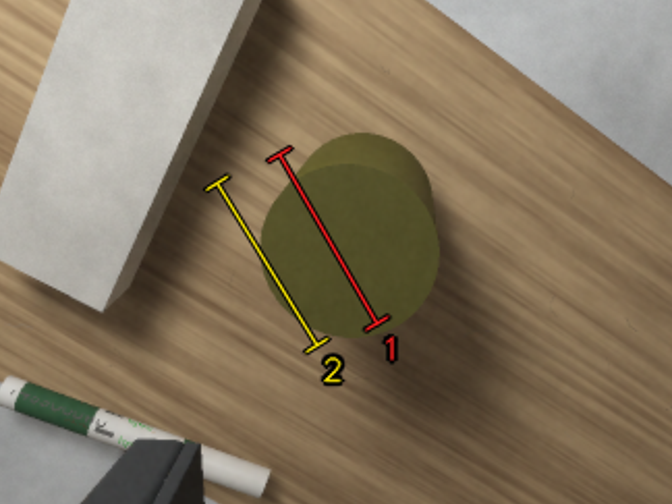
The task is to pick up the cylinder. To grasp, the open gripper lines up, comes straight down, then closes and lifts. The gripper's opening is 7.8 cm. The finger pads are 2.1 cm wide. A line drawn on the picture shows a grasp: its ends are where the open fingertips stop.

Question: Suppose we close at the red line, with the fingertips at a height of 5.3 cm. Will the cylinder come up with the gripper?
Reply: Yes
